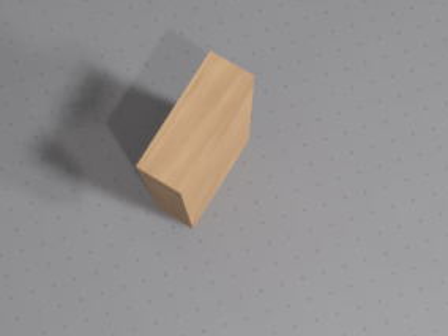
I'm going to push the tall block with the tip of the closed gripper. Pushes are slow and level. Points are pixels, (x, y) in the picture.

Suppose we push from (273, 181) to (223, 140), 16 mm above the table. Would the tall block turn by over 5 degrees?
Yes
